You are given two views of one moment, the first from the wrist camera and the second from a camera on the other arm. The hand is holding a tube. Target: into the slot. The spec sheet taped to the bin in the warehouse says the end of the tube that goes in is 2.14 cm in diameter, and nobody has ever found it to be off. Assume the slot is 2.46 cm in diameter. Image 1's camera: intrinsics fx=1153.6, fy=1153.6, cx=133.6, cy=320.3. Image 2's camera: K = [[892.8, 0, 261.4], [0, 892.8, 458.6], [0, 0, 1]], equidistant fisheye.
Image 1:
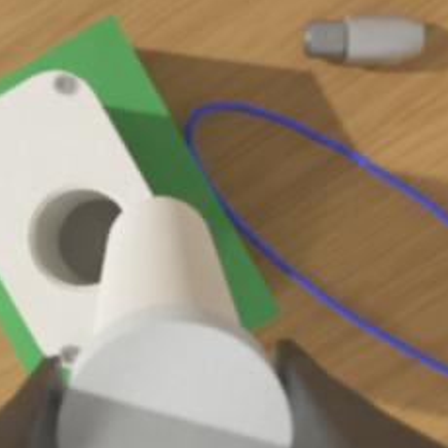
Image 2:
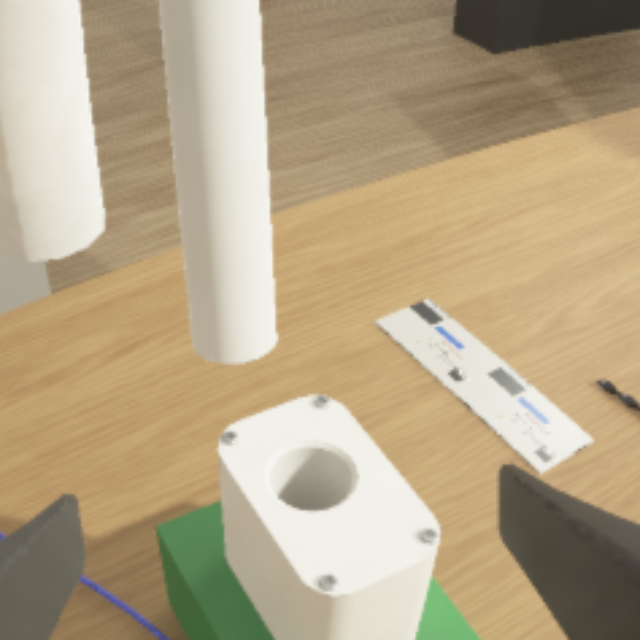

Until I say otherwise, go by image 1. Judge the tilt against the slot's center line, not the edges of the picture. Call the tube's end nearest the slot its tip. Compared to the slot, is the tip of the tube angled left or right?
Left.

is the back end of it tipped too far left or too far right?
right

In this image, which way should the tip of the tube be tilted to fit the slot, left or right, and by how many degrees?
Right, 3 degrees

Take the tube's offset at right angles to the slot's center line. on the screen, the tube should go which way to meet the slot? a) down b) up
b

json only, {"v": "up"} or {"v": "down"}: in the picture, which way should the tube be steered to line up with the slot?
{"v": "up"}

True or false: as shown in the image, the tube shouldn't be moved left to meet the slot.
False

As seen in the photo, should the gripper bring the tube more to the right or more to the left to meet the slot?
It should bring it more to the left.

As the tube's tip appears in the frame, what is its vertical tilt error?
Tip tilted up
